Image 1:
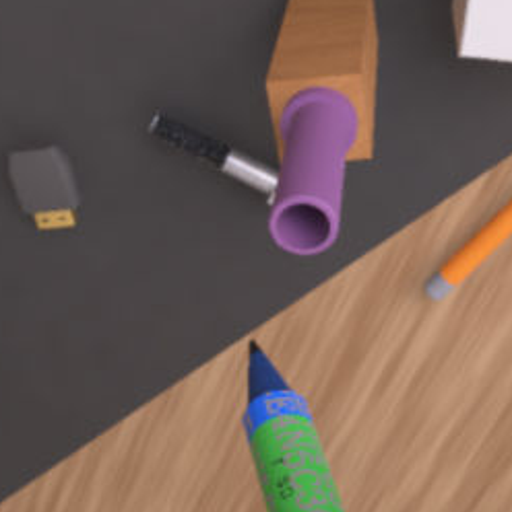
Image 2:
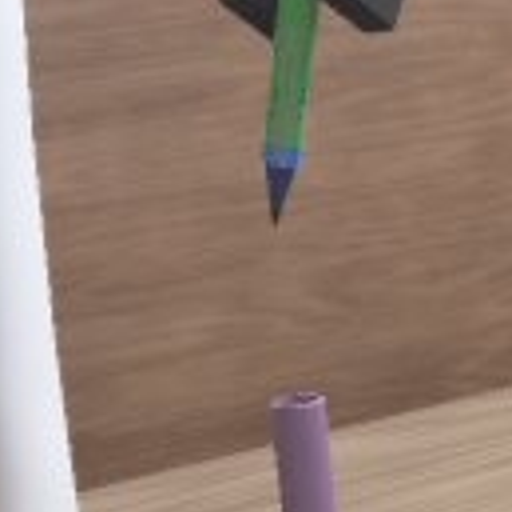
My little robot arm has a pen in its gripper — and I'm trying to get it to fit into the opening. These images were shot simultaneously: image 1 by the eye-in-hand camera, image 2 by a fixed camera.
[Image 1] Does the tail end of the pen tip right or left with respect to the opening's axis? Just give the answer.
right
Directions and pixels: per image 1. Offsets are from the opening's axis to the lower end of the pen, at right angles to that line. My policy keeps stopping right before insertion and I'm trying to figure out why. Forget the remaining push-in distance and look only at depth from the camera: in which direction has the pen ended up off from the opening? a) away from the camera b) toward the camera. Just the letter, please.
b
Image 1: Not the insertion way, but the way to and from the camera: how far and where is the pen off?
3.4 mm too close to the camera
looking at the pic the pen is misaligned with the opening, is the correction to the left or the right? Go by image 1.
to the right
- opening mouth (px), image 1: x=303, y=226
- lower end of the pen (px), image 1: x=252, y=342
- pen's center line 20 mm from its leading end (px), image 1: x=283, y=440
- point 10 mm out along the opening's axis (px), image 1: x=298, y=257
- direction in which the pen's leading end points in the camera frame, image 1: [-0.32, -0.53, 0.79]
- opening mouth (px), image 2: x=296, y=400
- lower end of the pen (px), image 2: x=274, y=226
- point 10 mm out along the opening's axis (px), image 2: x=291, y=357
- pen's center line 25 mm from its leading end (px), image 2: x=286, y=117
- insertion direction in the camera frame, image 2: [0.13, 0.95, 0.30]
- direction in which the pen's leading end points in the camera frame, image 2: [-0.08, 0.84, 0.53]
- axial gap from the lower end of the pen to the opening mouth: 39.1 mm
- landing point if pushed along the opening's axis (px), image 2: x=293, y=395
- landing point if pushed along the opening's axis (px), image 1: x=279, y=206
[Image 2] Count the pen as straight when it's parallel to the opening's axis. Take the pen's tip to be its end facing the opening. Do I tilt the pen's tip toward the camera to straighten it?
Yes.
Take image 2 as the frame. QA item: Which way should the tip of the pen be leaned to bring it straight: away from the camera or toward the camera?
The tip should be leaned 15° toward the camera.
